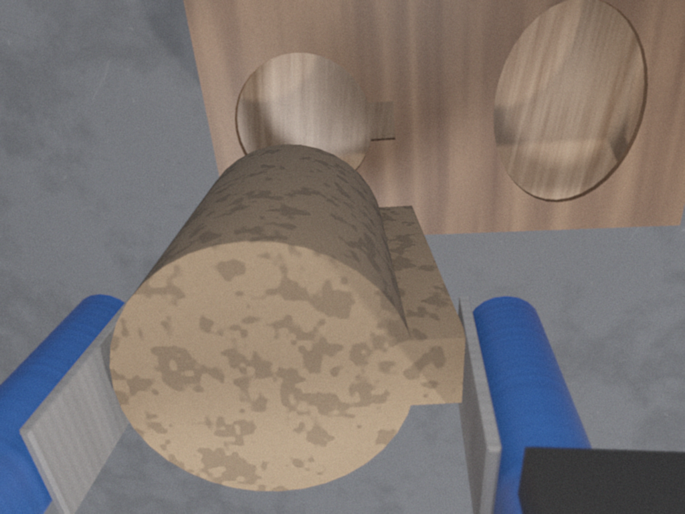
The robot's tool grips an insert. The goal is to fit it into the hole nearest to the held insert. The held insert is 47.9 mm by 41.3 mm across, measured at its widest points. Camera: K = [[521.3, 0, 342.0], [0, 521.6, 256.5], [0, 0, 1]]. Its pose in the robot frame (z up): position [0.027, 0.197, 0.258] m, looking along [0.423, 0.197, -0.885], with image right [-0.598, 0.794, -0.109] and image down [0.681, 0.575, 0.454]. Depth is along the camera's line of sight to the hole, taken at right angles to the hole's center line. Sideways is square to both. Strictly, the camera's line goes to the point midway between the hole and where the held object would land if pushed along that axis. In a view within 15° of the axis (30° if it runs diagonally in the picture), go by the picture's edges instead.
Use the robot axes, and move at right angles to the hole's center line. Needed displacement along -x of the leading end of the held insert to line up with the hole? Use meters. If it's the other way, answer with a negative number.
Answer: 0.0069

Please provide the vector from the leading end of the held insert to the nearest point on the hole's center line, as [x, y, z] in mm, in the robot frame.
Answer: [-6.9, -12.6, 0.0]

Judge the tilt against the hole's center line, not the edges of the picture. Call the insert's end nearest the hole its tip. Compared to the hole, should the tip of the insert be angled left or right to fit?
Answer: Right.

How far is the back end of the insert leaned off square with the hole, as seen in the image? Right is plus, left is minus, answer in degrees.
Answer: 5°

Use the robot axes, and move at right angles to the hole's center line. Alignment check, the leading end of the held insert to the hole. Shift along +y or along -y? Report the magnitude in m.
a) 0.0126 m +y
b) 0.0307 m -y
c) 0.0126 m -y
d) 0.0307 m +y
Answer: c

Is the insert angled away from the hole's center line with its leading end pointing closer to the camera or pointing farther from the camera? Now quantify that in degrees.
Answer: 6° farther

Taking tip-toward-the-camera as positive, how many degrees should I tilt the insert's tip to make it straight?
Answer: 6 degrees

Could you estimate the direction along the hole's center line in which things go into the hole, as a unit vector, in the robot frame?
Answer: [0.00, 0.00, -1.00]

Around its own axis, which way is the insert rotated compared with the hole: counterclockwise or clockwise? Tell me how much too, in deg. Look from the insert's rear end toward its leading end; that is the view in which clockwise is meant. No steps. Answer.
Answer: 2° clockwise

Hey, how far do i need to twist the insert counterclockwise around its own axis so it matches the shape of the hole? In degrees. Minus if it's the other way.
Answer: 2

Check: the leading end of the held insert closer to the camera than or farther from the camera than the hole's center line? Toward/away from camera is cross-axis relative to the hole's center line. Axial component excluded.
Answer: farther

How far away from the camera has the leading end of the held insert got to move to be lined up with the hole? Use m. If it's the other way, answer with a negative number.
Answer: -0.0082

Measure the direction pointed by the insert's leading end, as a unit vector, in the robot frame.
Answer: [0.11, -0.07, -0.99]

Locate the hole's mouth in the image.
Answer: x=302, y=126

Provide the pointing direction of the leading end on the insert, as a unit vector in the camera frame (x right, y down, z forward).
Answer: [-0.01, -0.41, 0.91]

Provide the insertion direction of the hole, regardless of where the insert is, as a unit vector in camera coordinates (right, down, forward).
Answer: [0.11, -0.45, 0.88]

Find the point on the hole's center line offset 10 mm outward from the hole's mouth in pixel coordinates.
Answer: x=296, y=135

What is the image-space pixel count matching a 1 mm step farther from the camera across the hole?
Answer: 3.2

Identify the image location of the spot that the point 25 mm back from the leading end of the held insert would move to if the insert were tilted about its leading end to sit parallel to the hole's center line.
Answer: x=267, y=289

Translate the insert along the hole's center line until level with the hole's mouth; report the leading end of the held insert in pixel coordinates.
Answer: x=323, y=169
